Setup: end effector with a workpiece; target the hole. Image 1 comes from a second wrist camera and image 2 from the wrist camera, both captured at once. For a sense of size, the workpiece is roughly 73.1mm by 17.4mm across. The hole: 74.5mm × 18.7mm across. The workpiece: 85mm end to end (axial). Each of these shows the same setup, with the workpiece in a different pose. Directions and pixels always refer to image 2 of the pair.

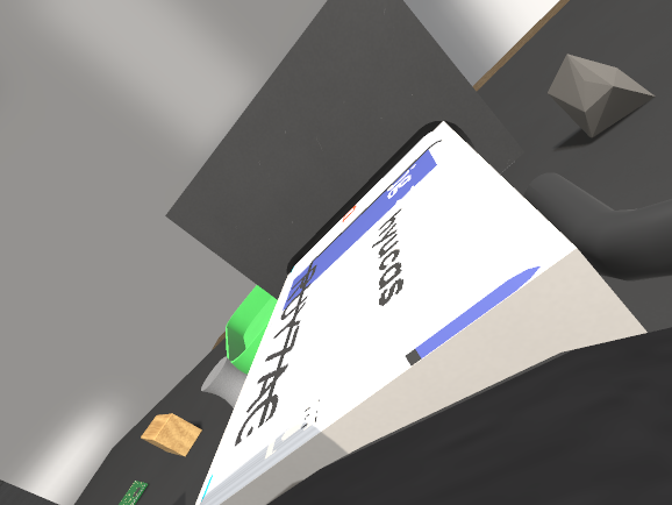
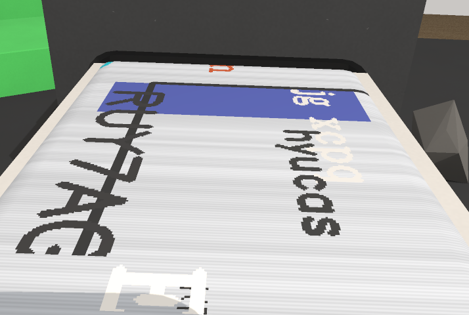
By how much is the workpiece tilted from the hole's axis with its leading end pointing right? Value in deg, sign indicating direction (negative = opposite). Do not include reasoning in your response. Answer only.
0.0

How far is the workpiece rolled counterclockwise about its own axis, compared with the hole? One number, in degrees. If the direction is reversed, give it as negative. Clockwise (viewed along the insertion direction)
0.0
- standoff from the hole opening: 1.4 mm

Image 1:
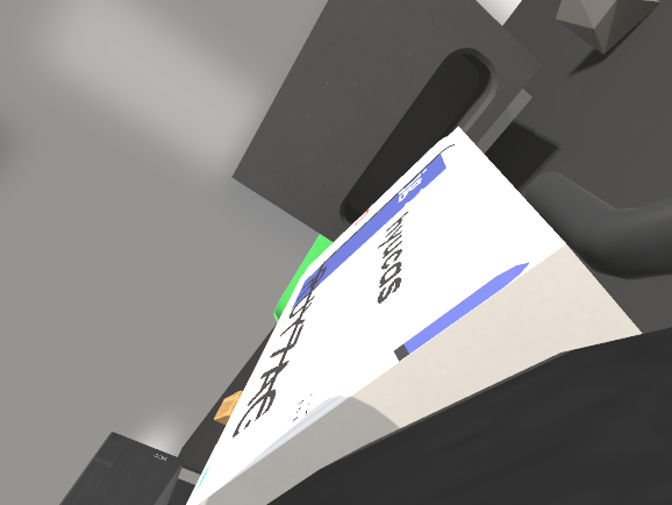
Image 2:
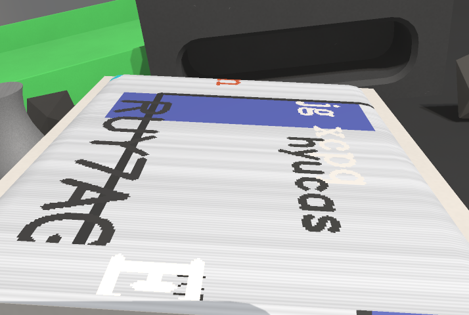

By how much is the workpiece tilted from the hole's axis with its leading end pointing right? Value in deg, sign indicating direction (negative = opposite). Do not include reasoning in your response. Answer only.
0.6

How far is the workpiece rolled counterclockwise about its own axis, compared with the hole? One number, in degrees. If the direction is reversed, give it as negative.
-8.5
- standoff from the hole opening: 28.8 mm

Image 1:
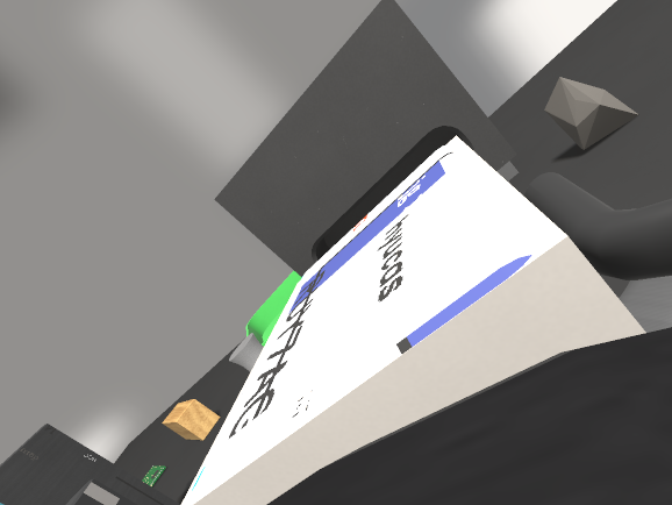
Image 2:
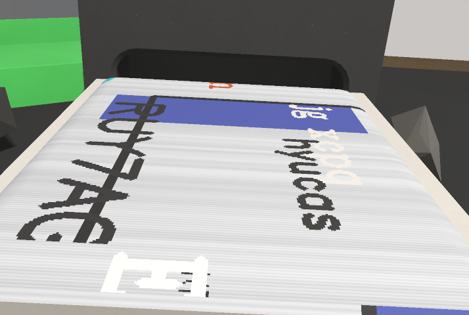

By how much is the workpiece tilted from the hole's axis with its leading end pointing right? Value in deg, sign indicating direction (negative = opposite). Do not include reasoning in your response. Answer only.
0.0

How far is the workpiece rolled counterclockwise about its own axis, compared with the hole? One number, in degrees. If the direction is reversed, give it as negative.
0.0
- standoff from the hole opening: 25.5 mm

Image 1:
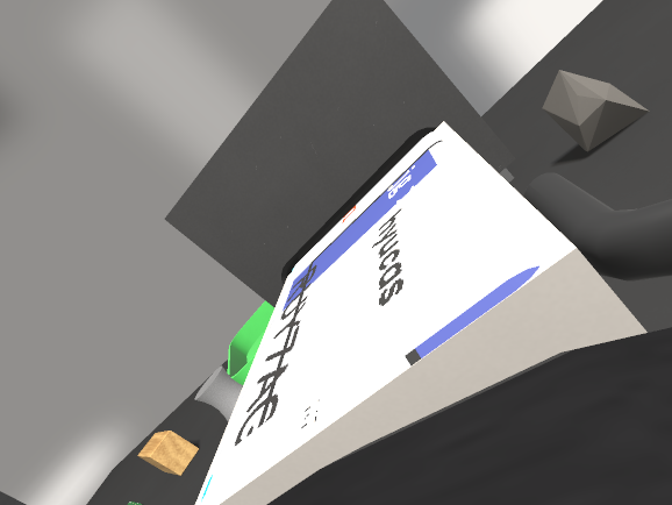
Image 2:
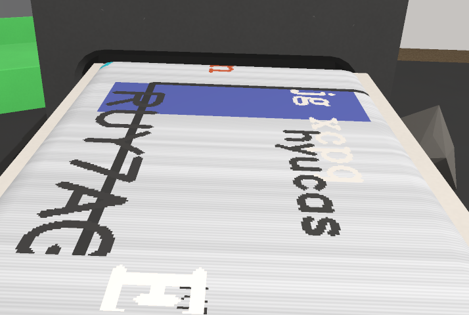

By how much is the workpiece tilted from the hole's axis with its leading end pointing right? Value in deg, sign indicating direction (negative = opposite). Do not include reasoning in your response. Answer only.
1.9

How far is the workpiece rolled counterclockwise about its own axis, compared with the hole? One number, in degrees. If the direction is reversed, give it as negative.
0.0
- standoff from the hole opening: 1.8 mm

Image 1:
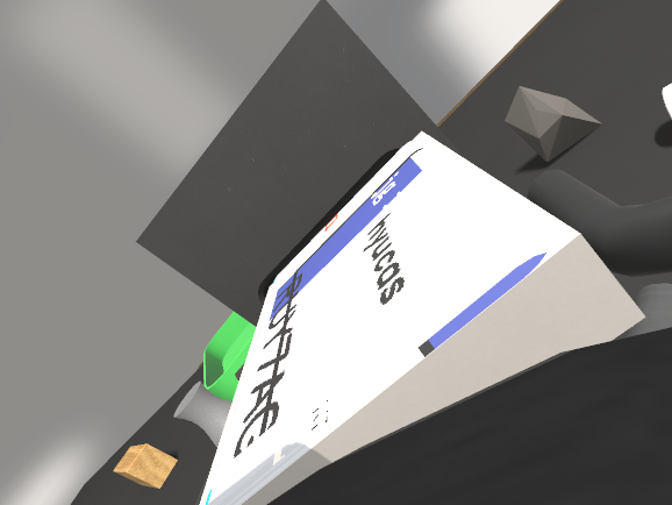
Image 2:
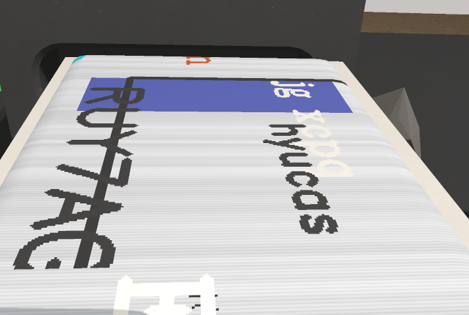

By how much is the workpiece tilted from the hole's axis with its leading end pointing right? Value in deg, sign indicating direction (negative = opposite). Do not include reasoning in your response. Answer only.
-1.1

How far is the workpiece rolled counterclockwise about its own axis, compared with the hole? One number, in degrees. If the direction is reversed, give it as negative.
-0.5
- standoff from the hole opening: 2.6 mm
